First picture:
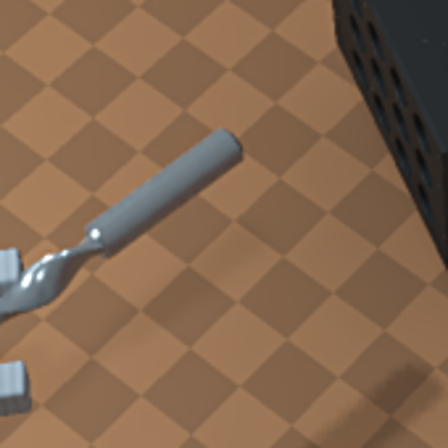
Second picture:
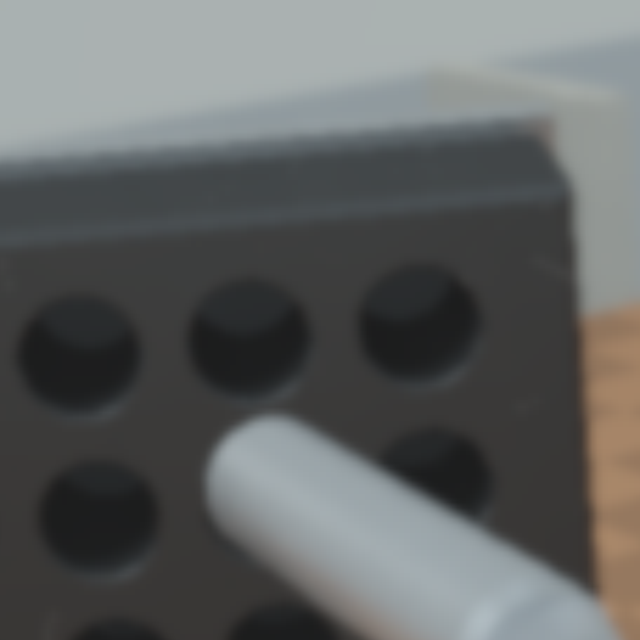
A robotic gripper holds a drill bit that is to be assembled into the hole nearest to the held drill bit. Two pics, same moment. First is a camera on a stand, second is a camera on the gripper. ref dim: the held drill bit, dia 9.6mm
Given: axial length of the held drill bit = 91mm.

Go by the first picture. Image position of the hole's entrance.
[398, 88]
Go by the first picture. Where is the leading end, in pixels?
[233, 142]
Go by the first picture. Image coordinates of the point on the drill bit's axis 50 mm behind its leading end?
[63, 268]
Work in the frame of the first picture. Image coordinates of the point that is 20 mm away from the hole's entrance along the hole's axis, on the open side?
[320, 115]
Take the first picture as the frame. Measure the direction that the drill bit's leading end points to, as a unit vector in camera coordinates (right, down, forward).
[0.71, -0.53, 0.46]
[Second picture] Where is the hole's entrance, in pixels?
[250, 342]
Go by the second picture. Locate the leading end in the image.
[265, 480]
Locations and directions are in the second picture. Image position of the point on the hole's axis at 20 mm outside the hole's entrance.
[257, 409]
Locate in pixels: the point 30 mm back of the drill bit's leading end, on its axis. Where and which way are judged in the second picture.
[452, 605]
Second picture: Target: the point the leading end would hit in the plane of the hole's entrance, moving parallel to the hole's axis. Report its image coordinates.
[248, 327]
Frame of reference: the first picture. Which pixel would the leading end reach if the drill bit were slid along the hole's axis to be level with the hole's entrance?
[398, 84]
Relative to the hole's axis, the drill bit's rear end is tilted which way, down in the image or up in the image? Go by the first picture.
down
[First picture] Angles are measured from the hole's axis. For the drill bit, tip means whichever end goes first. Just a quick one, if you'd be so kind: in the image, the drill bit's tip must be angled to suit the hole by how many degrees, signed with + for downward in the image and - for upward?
+16°
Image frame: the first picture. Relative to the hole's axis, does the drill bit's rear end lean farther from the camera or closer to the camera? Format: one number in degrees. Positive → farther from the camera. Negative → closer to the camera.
-12
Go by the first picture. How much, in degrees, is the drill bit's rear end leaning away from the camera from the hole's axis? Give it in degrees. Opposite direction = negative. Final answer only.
-12
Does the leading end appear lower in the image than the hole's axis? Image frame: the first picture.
no
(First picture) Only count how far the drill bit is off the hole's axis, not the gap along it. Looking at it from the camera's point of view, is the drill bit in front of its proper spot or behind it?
front
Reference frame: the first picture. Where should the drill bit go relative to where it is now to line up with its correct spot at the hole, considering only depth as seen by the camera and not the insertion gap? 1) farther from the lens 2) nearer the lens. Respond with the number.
1
